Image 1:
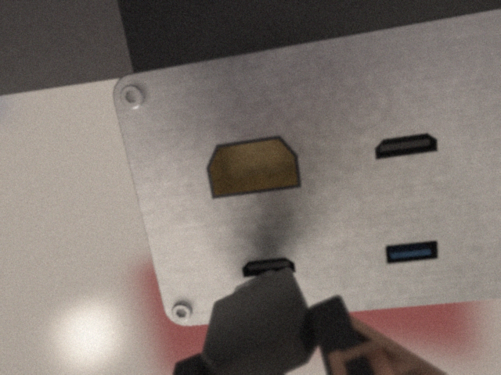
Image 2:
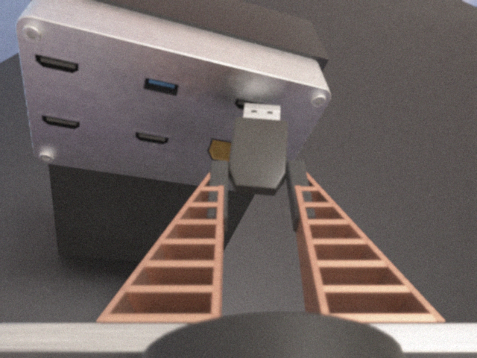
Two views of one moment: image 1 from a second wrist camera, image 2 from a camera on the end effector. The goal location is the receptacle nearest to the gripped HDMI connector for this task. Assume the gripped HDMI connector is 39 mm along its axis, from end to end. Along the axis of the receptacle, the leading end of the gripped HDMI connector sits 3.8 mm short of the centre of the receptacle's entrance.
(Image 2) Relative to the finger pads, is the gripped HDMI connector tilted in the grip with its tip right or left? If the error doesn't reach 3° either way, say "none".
right
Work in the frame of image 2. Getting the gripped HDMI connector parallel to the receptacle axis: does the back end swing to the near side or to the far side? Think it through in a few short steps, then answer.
Tip at (262, 108)
30 mm back along its center line: (257, 169)
If it were straight, that would be at (272, 161)
The difference has a component of 6.9 px to the far side
At about 1.94 px/mm, that's 6.9 / 1.94 = 3.6 mm
Its back end leans asin(3.6 / 30) = 7° that way, so its tip points to the near side
Final answer: near side
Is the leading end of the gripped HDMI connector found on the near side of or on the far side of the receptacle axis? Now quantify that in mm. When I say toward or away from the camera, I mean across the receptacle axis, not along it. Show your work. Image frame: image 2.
Image 2: tip at (262, 108), receptacle at (251, 106)
Image 1: tip at (256, 285), receptacle at (268, 267)
Let g be the gap along the axis, d the offset away from image 2's camera, and s the offset to the right in image 2
s ≈ 4.4 mm
In image 2 it looks 1.4 mm out along the axis: 0.61 g + 0.79 d - 0.02 s = 1.4
In image 1 it looks 5.0 mm out along the axis: 0.46 g - 0.68 d + 0.57 s = 5.0
Solving: g = 3.8 mm, d = -1.1 mm
Final answer: near side, 1.1 mm
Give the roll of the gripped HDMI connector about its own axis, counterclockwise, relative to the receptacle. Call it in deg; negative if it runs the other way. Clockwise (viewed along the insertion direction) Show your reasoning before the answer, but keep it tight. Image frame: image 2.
Across its tip, its midline runs from (244, 106) to (279, 109)
Matched to the receptacle, that would run from (245, 103) to (278, 112)
So it's rolled about 17° counterclockwise
Final answer: 17
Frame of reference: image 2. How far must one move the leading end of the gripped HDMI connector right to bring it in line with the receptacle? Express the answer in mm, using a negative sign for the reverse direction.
-4.4
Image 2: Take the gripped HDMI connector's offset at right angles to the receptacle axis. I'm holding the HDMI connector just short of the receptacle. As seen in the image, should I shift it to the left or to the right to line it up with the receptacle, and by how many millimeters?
To the left, 4.4 mm
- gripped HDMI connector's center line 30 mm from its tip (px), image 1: (260, 340)
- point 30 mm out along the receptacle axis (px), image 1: (263, 342)
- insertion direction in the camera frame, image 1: [0.09, -0.26, 0.96]
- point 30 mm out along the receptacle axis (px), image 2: (259, 158)
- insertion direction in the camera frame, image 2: [-0.07, -0.74, 0.66]
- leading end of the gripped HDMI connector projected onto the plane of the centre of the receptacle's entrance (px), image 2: (261, 102)
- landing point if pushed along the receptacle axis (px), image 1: (257, 278)
